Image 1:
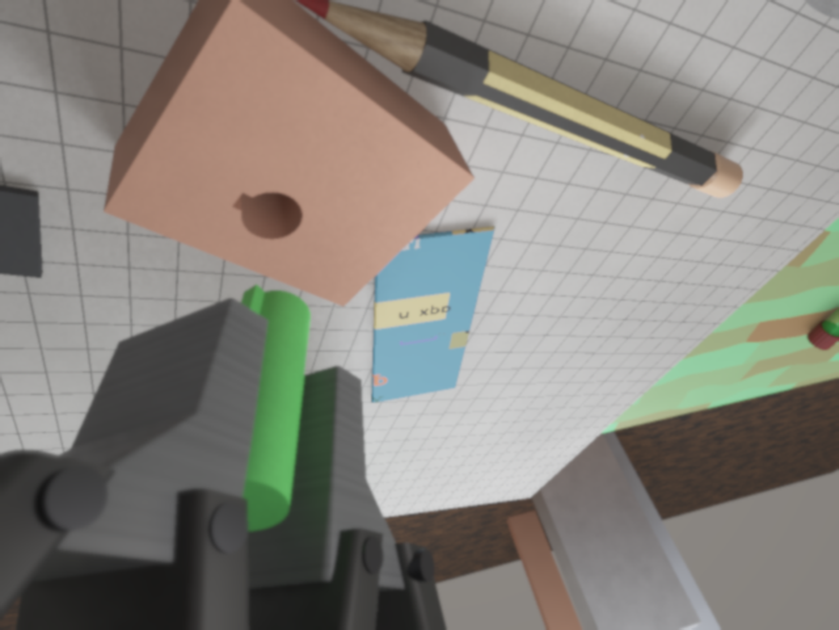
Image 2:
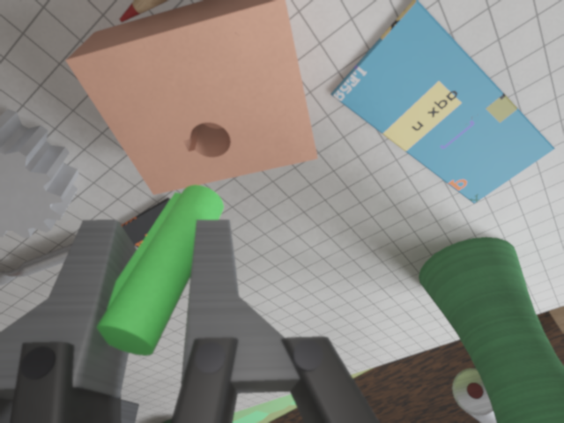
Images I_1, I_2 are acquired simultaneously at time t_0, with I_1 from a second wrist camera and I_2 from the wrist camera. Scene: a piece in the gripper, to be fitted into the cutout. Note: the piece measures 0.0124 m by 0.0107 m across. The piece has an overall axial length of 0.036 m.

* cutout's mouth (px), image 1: (272, 216)
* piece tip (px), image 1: (279, 315)
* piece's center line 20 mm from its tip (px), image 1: (262, 402)
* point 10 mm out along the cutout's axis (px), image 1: (277, 250)
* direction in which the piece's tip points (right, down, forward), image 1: [-0.09, -0.62, 0.78]
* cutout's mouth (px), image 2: (210, 140)
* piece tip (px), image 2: (202, 201)
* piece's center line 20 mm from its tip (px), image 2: (166, 266)
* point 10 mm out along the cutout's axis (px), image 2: (206, 160)
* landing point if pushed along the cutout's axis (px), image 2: (212, 145)
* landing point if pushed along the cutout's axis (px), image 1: (267, 222)
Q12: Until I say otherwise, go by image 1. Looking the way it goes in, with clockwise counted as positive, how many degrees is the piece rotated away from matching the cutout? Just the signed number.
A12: +16
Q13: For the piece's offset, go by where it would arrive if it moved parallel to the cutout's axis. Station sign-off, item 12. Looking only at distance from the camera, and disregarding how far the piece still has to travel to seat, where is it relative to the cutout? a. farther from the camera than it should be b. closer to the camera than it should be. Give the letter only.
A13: a
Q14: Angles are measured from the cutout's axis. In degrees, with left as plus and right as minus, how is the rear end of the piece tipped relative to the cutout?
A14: +11°
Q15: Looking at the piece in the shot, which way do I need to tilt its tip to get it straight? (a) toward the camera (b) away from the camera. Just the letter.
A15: a
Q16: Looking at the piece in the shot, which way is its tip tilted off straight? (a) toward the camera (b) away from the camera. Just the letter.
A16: b
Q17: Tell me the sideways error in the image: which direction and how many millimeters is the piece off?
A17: Left, 1.1 mm
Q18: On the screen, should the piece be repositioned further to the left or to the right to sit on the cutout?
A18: It should be repositioned further to the right.
